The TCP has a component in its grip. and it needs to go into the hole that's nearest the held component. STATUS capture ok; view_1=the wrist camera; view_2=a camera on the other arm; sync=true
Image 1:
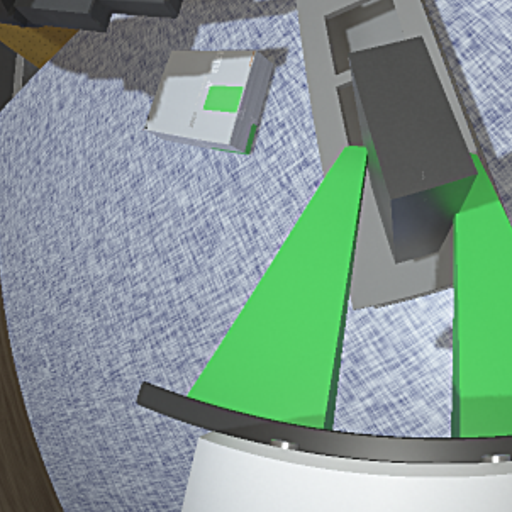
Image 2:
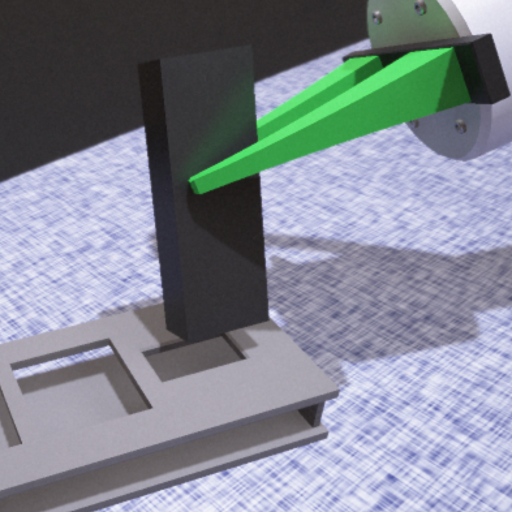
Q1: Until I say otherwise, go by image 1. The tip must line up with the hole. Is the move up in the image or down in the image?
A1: up
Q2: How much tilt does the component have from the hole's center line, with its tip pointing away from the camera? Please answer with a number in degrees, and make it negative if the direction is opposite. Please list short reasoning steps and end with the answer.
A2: Tip at (403, 218)
50 mm back along its center line: (405, 183)
If it were straight, that would be at (350, 196)
The difference has a component of 39.2 px closer to the camera
At about 2.9 px/mm, that's 39.2 / 2.9 = 13.5 mm
Its tail end leans asin(13.5 / 50) = 16° that way, so its tip points farther from the camera
Answer: 16
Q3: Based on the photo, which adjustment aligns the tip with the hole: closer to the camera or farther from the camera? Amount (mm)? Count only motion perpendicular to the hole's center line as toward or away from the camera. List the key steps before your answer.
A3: Image 1: tip at (403, 218), hole at (409, 202)
Image 2: tip at (217, 325), hole at (193, 353)
Let g be the gap along the axis, d the offset away from image 1's camera, and s the offset downward in image 1
s ≈ 7.2 mm
In image 1 it looks -0.9 mm out along the axis: 0.36 g + 0.93 d - 0.04 s = -0.9
In image 2 it looks 12.0 mm out along the axis: 0.75 g - 0.64 d - 0.13 s = 12.0
Solving: g = 12.5 mm, d = -5.5 mm
Answer: 5.5 mm farther
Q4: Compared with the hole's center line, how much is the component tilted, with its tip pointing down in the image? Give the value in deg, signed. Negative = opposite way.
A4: 13
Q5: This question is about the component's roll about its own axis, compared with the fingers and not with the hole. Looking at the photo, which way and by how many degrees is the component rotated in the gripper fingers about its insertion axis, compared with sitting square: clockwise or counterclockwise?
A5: counterclockwise, 21°
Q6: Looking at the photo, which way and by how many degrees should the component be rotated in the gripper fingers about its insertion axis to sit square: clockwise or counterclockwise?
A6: clockwise, 21°
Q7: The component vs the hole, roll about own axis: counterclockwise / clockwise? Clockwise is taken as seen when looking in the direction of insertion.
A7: counterclockwise
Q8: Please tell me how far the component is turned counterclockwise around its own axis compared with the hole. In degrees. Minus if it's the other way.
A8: 2
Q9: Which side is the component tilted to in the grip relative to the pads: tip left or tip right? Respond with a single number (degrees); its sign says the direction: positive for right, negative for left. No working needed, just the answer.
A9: 0
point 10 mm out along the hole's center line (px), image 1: (402, 199)
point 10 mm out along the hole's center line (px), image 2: (195, 334)
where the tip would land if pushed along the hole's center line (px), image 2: (214, 349)
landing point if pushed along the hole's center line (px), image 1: (413, 222)
